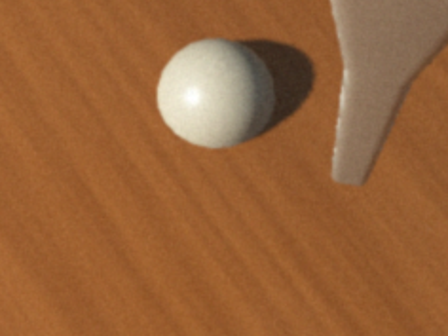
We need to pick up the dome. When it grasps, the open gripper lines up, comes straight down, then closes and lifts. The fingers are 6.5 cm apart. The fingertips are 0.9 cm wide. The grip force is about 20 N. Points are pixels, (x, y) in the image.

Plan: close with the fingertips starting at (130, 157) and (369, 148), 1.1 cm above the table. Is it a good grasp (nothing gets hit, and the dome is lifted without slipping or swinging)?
No
